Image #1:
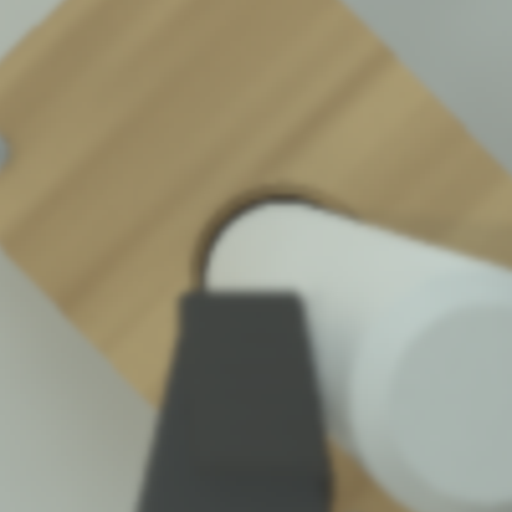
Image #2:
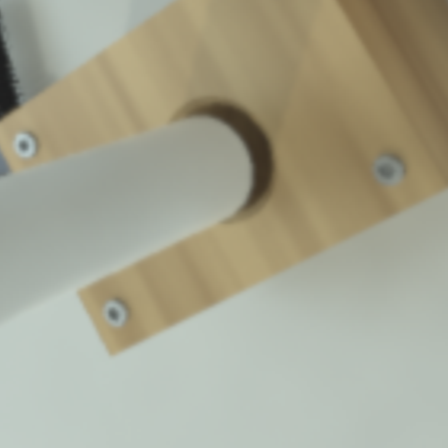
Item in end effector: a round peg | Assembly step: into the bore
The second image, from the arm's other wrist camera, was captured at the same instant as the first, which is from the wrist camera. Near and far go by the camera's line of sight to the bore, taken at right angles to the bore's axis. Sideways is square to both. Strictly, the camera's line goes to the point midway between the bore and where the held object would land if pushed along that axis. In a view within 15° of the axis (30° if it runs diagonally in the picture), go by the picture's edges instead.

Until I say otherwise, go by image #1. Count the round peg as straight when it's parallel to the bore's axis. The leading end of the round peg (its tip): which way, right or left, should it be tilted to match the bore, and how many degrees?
Right, 3°
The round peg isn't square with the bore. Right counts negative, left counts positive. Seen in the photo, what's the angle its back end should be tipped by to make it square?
3°
